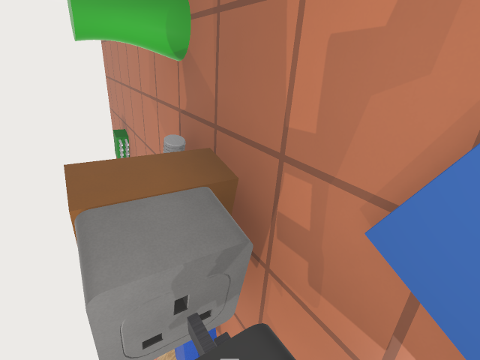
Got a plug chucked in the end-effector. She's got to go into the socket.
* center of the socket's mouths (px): (180, 315)
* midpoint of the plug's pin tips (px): (193, 335)
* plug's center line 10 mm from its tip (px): (205, 358)
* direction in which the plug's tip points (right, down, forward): [-0.54, -0.32, 0.78]
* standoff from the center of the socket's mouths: 9.0 mm
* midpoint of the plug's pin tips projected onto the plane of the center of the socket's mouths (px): (184, 314)

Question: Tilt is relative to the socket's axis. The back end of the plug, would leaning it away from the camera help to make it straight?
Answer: Yes

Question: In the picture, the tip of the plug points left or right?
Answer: left

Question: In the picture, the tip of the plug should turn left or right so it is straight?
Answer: right

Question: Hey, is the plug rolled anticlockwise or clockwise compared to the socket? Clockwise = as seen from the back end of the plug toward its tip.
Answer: anticlockwise

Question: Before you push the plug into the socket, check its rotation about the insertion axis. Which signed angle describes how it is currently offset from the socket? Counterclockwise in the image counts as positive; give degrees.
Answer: +3°
